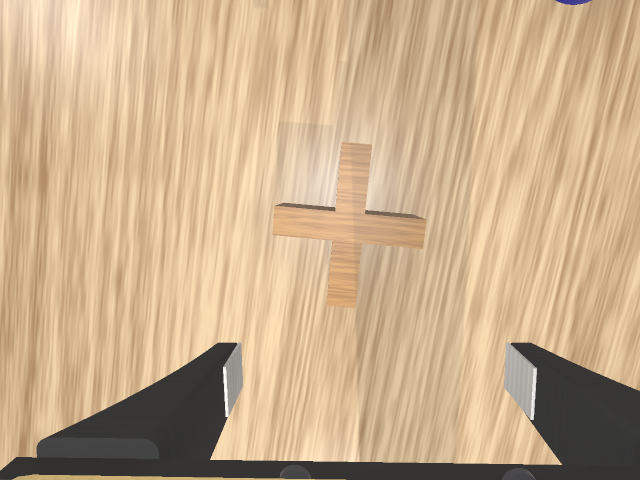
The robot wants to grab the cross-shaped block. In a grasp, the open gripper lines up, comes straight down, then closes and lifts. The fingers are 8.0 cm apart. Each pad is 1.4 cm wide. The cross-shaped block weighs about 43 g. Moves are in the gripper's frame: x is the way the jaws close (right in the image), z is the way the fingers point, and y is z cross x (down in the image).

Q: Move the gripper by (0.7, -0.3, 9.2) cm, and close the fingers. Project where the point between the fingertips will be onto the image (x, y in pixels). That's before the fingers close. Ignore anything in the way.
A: (370, 280)

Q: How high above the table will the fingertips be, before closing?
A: 2.1 cm

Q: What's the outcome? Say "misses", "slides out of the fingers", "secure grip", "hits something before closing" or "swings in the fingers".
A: secure grip

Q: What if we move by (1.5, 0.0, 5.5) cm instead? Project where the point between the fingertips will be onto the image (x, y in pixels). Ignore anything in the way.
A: (395, 308)

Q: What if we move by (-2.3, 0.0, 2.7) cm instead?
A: (304, 331)

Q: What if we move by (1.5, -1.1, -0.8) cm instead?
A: (428, 341)

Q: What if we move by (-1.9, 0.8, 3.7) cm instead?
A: (315, 340)

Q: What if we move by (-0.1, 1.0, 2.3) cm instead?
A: (362, 361)

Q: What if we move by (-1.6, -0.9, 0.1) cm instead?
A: (317, 336)

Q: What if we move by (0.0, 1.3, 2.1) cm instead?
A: (366, 373)

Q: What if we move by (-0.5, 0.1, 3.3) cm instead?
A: (350, 329)
